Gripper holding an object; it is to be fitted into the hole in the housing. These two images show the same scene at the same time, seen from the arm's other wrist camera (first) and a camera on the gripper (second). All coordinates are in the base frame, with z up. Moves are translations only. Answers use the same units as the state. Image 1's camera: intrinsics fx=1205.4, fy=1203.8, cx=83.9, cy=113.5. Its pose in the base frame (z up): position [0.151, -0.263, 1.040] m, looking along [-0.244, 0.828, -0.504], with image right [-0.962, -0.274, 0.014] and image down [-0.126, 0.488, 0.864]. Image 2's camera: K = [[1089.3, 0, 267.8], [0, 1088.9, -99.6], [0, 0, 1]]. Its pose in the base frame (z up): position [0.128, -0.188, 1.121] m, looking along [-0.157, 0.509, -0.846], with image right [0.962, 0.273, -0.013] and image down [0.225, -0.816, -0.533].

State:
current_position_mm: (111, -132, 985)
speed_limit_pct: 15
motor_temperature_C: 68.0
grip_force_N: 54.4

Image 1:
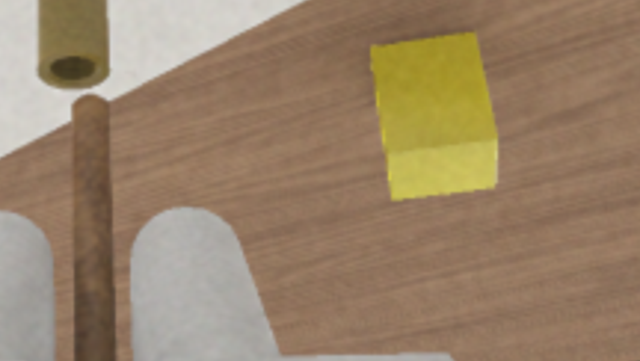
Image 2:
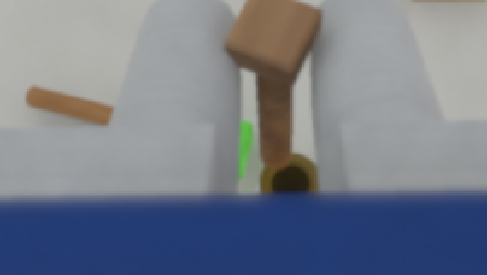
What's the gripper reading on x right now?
111

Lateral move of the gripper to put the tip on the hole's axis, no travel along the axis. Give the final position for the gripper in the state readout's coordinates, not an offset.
(114, -135, 985)
